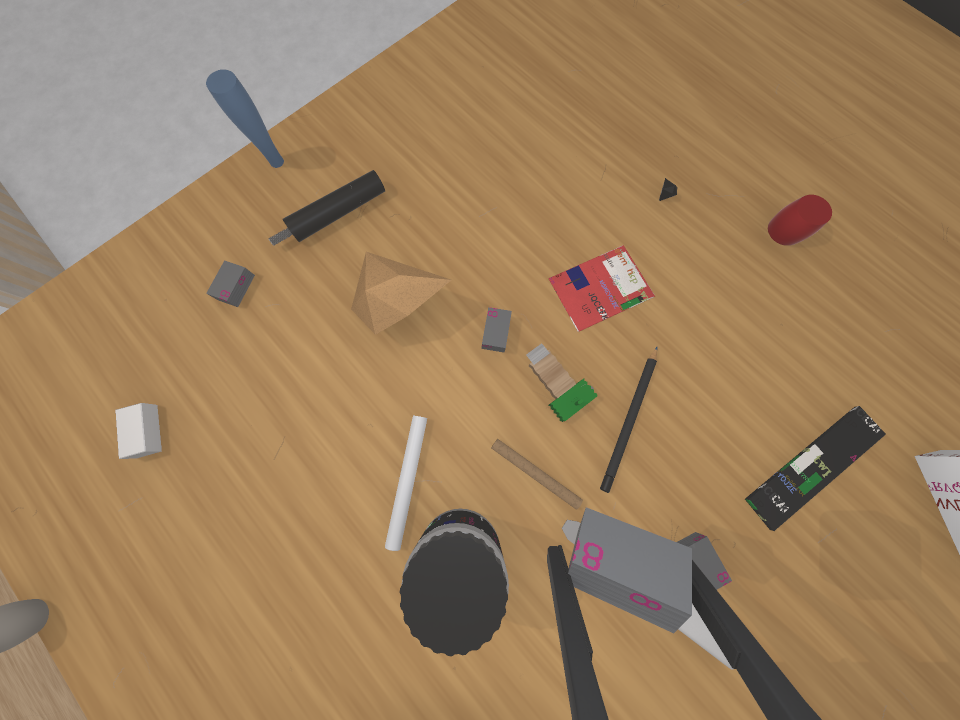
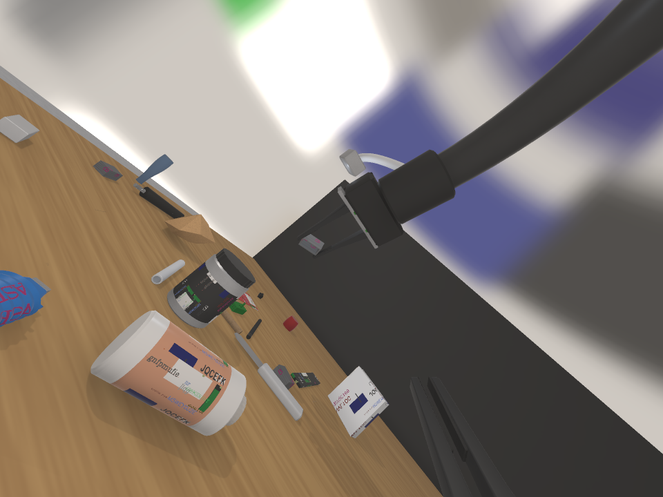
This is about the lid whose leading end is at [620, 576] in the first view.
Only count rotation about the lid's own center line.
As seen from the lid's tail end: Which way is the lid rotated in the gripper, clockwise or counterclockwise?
clockwise
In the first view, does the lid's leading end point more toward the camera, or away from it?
away
